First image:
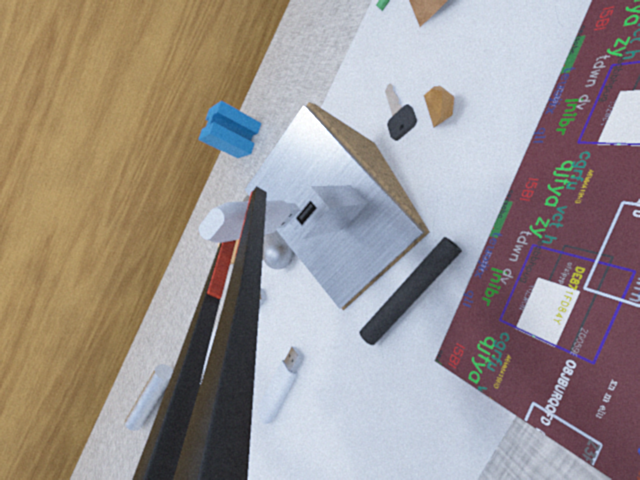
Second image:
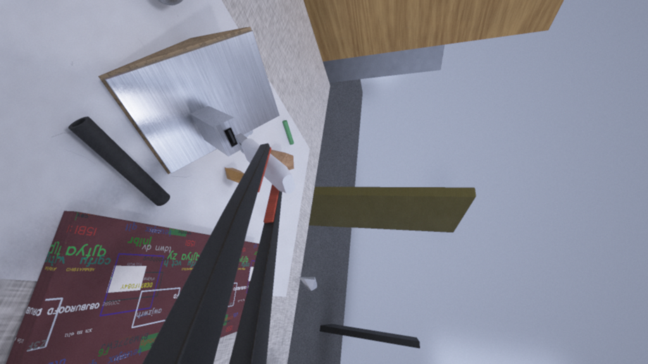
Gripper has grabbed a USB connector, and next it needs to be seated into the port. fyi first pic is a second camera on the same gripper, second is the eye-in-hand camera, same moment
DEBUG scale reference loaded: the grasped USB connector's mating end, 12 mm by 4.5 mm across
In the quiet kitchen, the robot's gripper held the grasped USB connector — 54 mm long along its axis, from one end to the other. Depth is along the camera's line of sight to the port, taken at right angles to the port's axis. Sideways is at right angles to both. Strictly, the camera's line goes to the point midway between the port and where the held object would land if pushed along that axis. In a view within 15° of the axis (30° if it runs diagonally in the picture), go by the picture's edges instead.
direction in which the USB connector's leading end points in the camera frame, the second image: [-0.64, -0.48, 0.60]
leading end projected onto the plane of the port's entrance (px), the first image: [305, 213]
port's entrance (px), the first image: [306, 213]
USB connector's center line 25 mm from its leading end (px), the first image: [259, 218]
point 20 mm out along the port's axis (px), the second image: [245, 145]
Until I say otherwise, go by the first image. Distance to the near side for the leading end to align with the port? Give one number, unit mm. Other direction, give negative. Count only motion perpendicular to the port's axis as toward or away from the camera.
0
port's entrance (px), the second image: [231, 137]
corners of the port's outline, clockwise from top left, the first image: [310, 200], [317, 208], [301, 226], [295, 218]
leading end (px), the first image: [289, 215]
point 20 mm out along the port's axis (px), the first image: [281, 216]
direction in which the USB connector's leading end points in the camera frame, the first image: [0.40, -0.11, 0.91]
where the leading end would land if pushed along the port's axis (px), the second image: [231, 136]
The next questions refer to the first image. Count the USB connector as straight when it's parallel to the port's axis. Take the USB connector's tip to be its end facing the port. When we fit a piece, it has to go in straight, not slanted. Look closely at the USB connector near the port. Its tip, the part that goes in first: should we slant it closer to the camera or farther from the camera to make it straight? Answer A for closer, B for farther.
A
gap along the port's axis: 13 mm
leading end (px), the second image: [241, 142]
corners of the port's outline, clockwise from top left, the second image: [223, 130], [230, 127], [238, 143], [231, 147]
